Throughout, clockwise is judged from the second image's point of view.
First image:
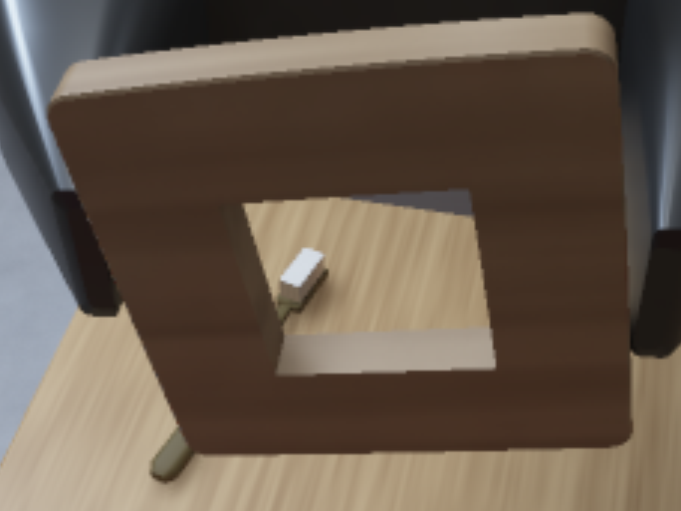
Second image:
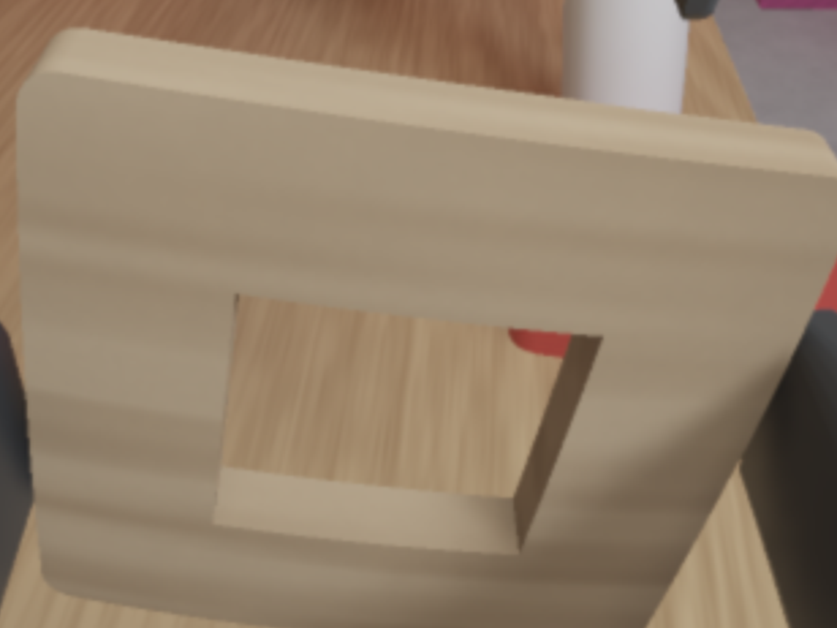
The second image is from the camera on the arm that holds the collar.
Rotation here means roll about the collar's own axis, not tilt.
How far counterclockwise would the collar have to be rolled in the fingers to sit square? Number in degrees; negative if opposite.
+9
